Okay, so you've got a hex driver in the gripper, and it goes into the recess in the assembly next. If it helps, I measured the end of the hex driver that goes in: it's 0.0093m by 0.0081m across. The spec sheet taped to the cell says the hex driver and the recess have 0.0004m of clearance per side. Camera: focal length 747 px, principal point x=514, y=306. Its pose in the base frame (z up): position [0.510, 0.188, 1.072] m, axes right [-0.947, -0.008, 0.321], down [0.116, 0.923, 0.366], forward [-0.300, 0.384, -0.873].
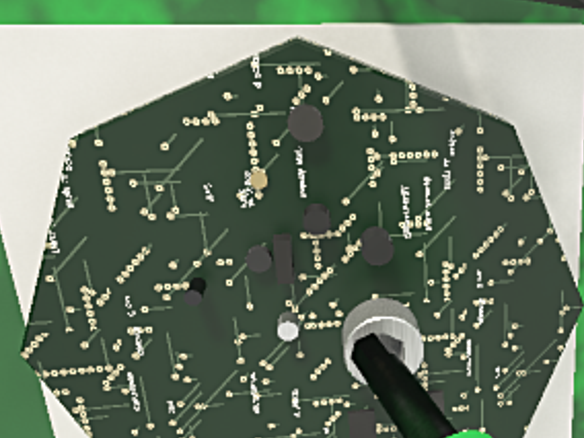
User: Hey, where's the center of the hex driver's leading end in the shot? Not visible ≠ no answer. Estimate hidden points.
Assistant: x=367, y=348
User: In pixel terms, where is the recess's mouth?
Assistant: x=384, y=353
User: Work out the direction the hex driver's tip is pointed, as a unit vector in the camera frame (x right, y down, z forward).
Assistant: [-0.50, -0.46, 0.73]
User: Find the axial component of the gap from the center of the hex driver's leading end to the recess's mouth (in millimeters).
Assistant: 2.9 mm
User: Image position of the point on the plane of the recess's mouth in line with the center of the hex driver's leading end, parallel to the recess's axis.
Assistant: x=367, y=343
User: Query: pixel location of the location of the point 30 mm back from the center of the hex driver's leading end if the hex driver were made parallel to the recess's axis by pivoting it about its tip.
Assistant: x=377, y=413
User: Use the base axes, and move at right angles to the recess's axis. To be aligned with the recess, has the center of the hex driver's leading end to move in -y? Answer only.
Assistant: No
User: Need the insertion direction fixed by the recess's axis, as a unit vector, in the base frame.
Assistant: [-0.09, 0.00, -1.00]
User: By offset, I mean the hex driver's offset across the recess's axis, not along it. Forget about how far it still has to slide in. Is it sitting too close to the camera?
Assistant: Yes
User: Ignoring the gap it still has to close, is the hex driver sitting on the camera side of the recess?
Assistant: Yes
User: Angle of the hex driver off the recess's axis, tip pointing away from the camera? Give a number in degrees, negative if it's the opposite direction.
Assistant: -10
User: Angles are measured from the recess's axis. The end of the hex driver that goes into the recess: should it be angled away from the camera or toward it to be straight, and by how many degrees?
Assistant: Away from the camera, 10°
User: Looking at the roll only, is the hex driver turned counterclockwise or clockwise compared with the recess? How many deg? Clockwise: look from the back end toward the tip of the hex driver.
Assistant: Clockwise, 17 degrees
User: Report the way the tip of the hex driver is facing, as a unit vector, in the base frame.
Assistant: [0.20, -0.14, -0.97]
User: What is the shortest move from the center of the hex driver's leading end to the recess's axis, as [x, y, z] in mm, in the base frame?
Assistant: [-3.8, 3.1, 0.3]
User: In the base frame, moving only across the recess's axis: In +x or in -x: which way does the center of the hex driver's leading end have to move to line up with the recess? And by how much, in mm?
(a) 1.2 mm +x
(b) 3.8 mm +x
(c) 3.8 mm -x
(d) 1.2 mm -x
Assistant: c
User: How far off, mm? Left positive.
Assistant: 3.6 mm
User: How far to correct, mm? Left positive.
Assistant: -3.6 mm
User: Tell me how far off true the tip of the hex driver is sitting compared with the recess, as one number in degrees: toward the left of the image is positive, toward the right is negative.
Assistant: 16°
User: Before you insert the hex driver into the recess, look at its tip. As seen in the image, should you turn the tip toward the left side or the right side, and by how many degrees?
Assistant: The right side, 16 degrees
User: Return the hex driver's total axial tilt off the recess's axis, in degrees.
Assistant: 19 degrees
